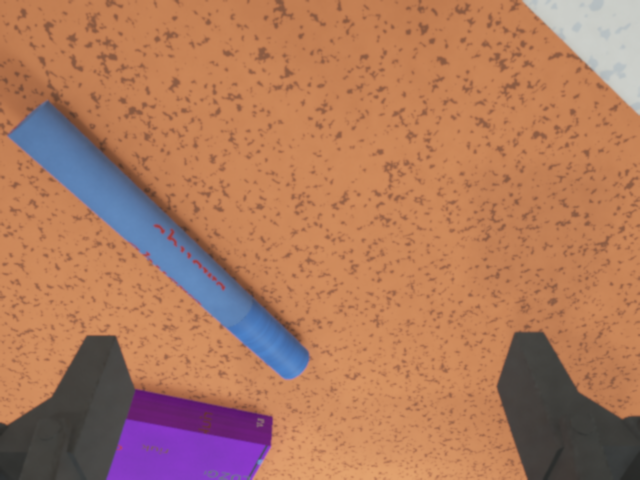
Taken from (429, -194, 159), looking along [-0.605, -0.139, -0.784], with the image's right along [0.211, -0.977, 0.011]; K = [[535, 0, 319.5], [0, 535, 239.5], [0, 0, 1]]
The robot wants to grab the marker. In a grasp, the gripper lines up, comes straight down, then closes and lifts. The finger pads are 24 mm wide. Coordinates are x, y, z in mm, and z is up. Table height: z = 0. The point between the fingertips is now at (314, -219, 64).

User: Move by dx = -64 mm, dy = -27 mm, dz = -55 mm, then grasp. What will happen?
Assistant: A finger catches its edge, and pushes it aside.
